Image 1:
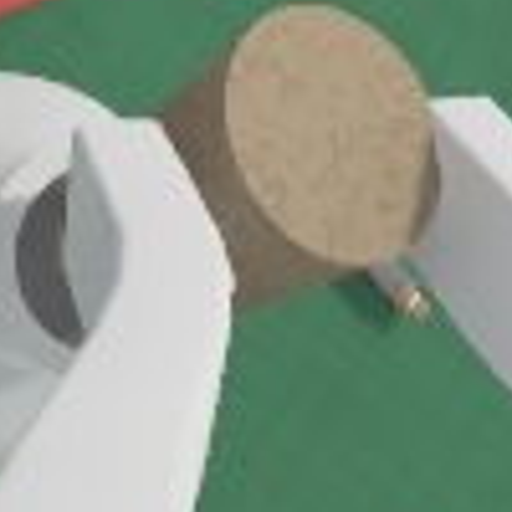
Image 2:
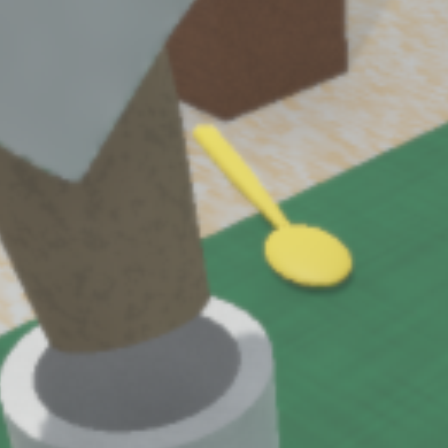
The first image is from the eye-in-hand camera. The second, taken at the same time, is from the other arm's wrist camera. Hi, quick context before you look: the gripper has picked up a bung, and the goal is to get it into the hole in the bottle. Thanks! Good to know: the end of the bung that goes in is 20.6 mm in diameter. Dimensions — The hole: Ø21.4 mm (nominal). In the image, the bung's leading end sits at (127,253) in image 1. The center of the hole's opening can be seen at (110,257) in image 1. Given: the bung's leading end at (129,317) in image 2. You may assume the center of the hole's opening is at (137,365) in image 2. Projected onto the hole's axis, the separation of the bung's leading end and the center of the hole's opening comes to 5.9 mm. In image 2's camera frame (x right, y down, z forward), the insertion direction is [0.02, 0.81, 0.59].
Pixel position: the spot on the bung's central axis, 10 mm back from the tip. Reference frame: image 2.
(100,223)
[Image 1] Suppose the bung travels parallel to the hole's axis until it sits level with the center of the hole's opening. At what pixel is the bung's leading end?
(112,255)
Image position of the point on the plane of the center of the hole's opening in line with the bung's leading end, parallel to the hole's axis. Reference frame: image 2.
(136,363)
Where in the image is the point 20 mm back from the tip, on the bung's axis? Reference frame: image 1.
(229,196)
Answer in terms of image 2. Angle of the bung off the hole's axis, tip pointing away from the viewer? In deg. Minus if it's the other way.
-15
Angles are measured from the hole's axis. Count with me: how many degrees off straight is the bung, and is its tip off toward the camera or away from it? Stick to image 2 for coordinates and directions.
15 degrees, toward the camera.
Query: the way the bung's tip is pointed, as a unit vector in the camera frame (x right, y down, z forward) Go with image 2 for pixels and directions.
[0.21, 0.90, 0.38]
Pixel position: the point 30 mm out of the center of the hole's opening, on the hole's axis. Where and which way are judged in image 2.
(95,94)
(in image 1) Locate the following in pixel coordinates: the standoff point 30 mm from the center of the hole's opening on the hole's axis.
(207,245)
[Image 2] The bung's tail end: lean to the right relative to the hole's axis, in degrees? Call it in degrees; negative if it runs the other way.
-8
